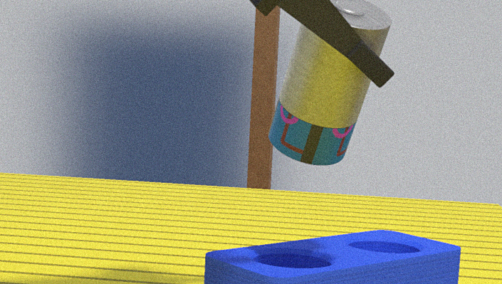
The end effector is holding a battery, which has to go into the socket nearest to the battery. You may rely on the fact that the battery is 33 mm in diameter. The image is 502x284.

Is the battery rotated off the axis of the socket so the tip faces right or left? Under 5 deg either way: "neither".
left
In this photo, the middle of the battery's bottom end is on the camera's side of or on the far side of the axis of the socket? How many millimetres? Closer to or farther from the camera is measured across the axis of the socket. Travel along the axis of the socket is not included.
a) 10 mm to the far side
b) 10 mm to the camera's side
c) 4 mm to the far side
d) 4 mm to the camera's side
d
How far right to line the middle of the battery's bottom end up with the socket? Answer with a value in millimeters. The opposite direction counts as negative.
-3
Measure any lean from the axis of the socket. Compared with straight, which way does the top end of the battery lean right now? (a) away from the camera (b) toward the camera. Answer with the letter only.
b
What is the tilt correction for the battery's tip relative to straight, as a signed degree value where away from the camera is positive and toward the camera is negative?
-24°
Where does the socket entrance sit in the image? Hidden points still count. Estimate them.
(291, 257)
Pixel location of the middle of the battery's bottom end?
(306, 143)
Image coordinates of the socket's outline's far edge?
(292, 249)
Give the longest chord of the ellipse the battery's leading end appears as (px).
79 px
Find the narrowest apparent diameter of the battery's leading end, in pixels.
38 px
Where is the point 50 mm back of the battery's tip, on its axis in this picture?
(341, 35)
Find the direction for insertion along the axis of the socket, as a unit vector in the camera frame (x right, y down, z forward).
[-0.05, 0.99, 0.13]
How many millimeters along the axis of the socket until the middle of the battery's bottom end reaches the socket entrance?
50 mm
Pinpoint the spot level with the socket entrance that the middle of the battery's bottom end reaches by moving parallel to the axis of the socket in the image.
(299, 260)
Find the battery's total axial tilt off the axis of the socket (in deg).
27 deg
